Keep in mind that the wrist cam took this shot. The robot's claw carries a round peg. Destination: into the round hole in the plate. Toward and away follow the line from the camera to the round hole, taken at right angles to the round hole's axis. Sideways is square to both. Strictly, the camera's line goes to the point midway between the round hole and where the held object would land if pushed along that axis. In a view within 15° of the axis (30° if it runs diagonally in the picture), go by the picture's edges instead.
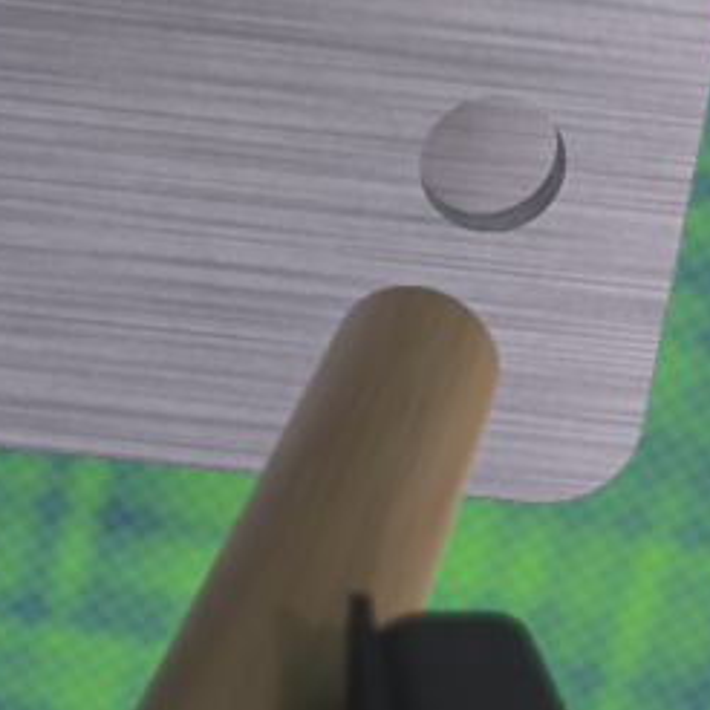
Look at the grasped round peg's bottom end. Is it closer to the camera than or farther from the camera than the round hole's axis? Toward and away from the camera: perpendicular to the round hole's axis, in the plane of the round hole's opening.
closer
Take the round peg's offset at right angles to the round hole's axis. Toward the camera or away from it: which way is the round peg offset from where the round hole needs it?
Toward
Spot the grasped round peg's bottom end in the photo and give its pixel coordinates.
(415, 364)
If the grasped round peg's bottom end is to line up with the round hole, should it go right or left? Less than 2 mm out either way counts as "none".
right
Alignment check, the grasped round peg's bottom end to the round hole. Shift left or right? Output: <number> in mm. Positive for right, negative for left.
9
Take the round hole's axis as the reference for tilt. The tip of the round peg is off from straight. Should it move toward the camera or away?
toward
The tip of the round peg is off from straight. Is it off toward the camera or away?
away
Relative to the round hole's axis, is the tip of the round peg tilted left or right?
right
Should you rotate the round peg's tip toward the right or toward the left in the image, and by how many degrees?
Toward the left, 16°
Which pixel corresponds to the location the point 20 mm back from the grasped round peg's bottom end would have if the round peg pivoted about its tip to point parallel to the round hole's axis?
(465, 549)
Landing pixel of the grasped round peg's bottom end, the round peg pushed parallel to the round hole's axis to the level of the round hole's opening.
(360, 161)
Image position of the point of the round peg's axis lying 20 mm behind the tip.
(341, 534)
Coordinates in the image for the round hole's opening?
(492, 164)
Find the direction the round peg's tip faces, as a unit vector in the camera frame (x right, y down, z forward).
[0.30, -0.26, 0.92]
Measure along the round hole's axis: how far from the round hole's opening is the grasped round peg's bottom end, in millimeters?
32 mm
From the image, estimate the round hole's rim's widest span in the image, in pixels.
148
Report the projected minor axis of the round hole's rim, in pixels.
135
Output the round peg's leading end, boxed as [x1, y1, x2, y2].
[332, 285, 500, 441]
